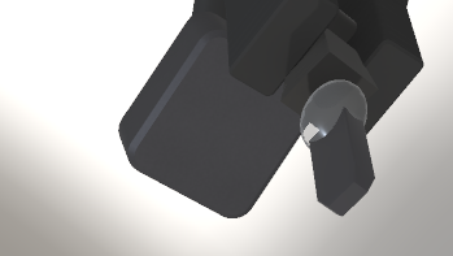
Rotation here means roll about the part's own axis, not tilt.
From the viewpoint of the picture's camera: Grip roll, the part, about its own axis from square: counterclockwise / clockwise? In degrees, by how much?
6° clockwise

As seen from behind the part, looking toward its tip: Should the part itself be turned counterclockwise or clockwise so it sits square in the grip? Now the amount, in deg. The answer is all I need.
6° clockwise
